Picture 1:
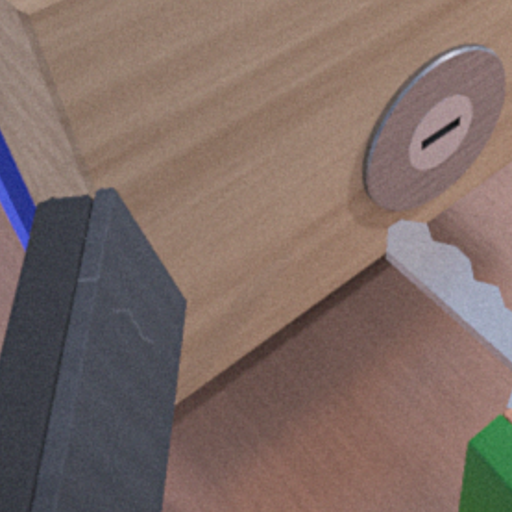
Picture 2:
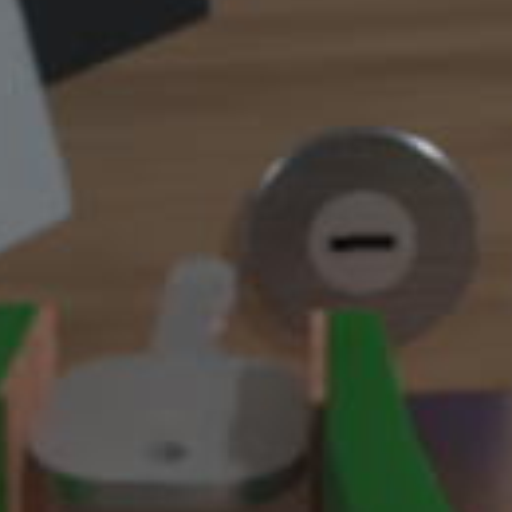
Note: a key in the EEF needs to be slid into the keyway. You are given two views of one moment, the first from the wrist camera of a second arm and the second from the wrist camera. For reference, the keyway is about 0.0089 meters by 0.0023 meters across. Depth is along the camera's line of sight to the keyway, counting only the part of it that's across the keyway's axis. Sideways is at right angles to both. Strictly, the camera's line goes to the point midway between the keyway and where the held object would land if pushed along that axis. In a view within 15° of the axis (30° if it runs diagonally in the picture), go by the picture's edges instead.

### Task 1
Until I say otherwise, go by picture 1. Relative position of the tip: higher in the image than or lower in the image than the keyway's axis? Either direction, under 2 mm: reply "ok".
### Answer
lower

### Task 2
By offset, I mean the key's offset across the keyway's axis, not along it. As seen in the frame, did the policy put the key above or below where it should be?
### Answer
Below

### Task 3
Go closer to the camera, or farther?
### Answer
Farther.

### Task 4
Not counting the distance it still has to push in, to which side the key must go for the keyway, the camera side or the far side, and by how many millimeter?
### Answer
To the far side, 12 mm.

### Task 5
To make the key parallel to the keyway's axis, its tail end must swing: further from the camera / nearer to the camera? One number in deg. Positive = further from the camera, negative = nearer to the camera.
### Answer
-0.6

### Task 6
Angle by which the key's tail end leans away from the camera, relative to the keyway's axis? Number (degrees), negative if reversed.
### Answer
0.6
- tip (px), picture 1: (394, 228)
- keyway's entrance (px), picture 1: (441, 132)
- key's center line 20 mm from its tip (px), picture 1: (491, 312)
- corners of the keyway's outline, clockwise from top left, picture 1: (421, 141), (460, 115), (460, 124), (421, 150)
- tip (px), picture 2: (207, 264)
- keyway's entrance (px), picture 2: (362, 242)
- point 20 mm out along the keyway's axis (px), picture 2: (366, 298)
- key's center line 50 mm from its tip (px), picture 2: (167, 460)
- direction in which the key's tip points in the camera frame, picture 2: [0.02, -0.30, 0.95]
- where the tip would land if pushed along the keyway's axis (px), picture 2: (214, 235)
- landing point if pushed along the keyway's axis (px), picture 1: (347, 187)

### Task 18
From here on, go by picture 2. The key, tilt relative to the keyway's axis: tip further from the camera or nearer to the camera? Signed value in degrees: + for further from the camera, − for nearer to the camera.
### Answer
-0.5

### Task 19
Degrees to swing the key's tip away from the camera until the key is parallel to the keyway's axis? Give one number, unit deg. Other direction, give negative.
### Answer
0.5
